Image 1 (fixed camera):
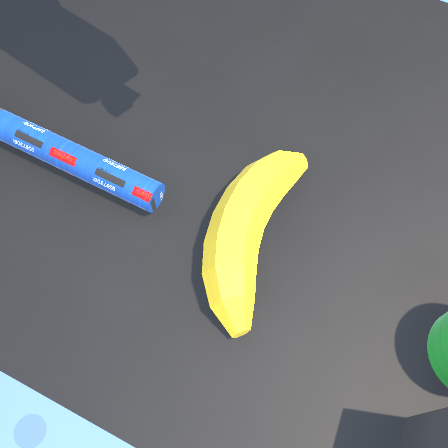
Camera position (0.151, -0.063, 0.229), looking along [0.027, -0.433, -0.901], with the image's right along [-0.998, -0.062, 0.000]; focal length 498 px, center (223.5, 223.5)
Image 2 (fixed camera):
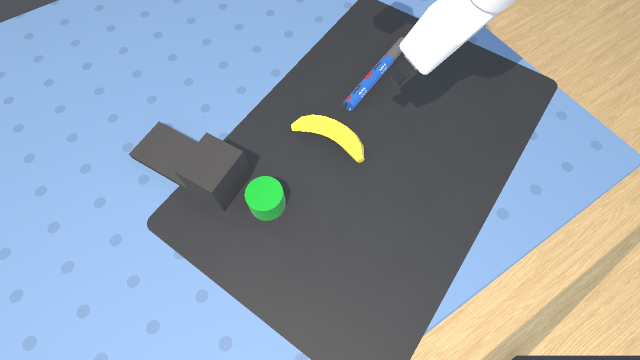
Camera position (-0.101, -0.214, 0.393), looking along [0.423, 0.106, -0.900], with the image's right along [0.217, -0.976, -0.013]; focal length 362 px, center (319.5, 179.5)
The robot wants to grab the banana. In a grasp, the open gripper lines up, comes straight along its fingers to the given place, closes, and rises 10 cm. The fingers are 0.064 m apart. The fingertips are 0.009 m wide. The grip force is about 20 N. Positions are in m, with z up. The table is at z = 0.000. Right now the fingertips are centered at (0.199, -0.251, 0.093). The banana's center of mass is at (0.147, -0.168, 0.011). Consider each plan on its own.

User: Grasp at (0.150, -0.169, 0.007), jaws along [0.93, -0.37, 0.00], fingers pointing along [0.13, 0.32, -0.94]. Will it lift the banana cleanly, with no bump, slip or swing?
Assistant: Yes

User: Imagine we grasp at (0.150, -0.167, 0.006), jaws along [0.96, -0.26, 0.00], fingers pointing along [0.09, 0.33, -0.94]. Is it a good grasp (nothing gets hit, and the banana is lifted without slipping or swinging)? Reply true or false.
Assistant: true

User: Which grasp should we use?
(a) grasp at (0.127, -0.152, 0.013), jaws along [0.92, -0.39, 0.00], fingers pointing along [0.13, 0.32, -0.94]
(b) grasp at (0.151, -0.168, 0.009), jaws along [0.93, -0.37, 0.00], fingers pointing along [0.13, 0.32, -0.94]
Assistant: (b)
